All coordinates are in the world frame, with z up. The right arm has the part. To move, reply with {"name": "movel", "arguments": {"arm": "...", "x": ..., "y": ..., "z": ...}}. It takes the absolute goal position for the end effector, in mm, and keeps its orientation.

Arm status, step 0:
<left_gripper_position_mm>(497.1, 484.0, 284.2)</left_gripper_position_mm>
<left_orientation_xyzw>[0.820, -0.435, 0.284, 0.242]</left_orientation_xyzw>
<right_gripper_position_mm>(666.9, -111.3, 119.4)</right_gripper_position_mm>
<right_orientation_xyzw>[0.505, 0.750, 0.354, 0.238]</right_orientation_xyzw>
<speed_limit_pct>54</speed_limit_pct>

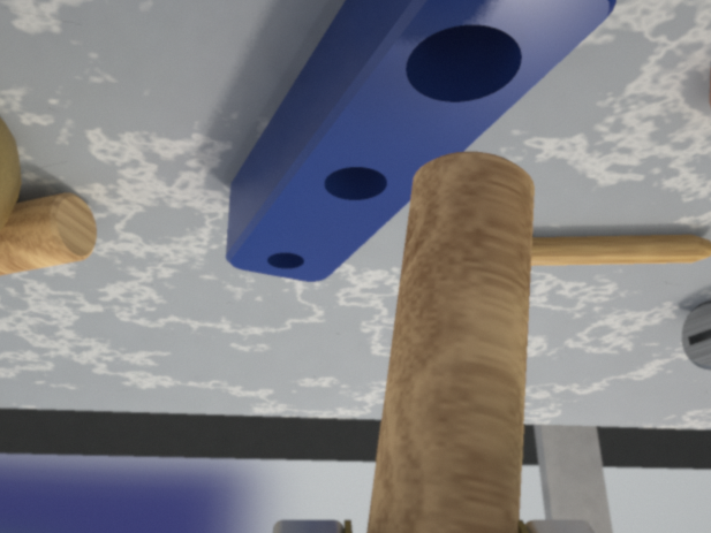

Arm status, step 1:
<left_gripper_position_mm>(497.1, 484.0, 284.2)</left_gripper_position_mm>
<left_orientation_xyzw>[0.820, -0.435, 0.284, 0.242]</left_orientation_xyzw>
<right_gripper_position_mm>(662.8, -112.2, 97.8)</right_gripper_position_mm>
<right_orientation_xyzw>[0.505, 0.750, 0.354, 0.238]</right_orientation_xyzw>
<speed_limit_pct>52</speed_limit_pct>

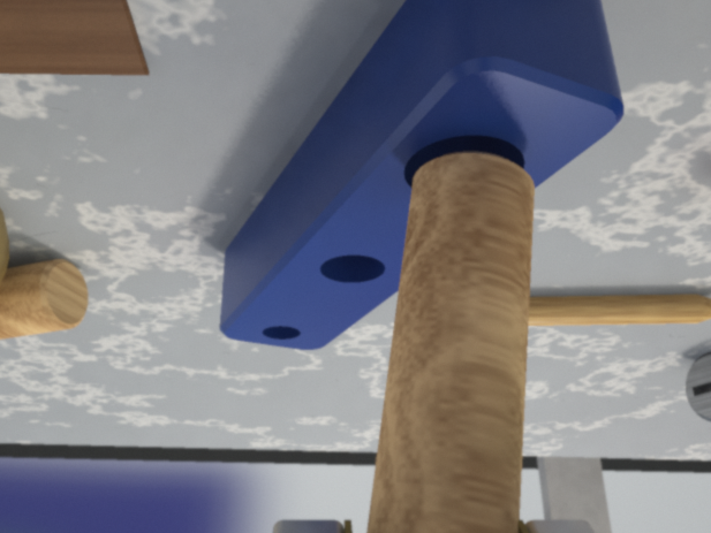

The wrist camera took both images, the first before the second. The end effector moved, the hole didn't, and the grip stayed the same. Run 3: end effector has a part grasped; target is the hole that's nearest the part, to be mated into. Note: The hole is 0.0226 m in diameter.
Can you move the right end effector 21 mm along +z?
{"name": "movel", "arguments": {"arm": "right", "x": 662.8, "y": -112.2, "z": 118.8}}
